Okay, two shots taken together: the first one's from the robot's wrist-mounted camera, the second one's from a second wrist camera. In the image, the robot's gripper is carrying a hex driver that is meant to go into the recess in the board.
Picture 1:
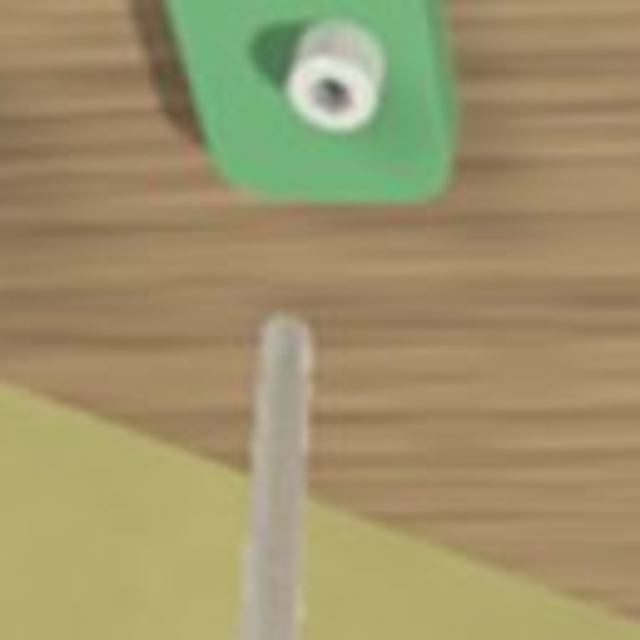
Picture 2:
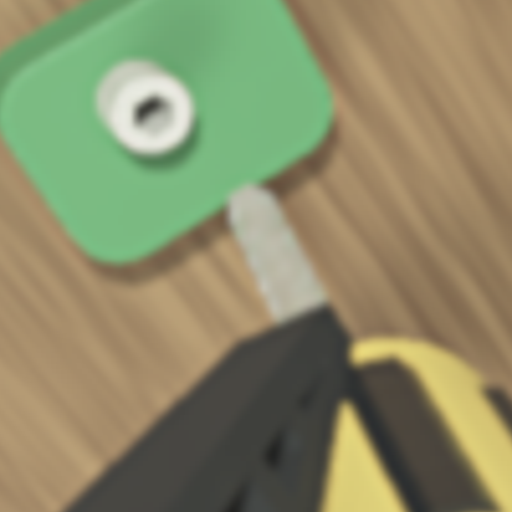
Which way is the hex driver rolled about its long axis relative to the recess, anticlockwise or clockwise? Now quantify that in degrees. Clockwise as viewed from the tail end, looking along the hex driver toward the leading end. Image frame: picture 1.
Can't tell exactly from this view: probably between 3 deg clockwise and 27 deg anticlockwise. A closer look or another angle would help.
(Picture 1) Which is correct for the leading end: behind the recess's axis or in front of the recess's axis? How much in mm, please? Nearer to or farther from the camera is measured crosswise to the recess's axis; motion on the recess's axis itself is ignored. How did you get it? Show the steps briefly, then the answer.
Picture 1: leading end at (286, 332), recess at (330, 96)
Picture 2: leading end at (249, 205), recess at (154, 114)
Let g be the gap along the axis, d the offset away from picture 1's camera, and s the offset to the right in picture 1
s ≈ 2.3 mm
In picture 1 it looks 26.8 mm out along the axis: 0.66 g + 0.75 d = 26.8
In picture 2 it looks 0.2 mm across the axis (down is positive): -0.81 d - 0.59 s = 0.2
Solving: g = 42.8 mm, d = -1.9 mm
Answer: 1.9 mm in front
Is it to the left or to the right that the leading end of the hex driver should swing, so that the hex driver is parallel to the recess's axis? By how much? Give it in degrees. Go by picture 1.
7 deg right
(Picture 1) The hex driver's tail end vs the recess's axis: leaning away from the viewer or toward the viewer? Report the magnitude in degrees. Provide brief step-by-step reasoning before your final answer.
If it were straight, the hex driver would be seen about 48° from end-on
It's seen about 36° from end-on
Its tail end leans 48 - 36 = 12° toward the viewer, so its leading end points away from the viewer
Answer: 12 deg toward
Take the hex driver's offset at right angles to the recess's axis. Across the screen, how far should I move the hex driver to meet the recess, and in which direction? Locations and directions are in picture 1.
2.3 mm to the left
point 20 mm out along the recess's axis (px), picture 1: (301, 202)
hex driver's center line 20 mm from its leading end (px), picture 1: (280, 441)
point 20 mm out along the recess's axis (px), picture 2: (203, 160)
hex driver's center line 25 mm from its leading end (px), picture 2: (279, 264)
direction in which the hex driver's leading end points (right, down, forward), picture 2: [-0.36, -0.29, 0.88]
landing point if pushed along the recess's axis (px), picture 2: (137, 101)
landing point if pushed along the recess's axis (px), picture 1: (351, 90)
